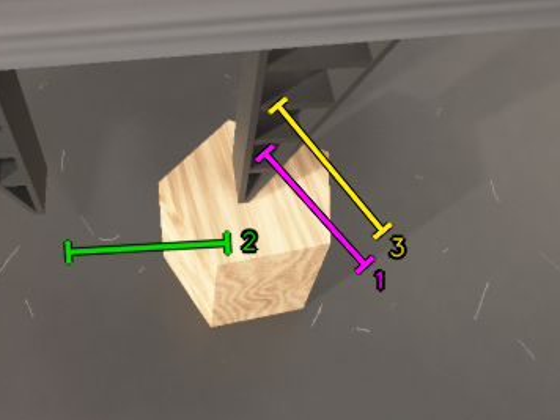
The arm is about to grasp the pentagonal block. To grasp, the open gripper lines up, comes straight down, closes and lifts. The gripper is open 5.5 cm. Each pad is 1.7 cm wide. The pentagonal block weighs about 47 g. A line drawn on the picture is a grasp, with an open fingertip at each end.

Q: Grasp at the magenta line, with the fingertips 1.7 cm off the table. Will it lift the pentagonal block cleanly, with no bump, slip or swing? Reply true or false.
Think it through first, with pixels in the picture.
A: Open fingertips: (264, 153) and (364, 264)
Way in: clear.
The fingers overlap it by 2.6 cm from their tips.
They meet a corner or a slope.
That's too steep for friction to hold.
Answer: false
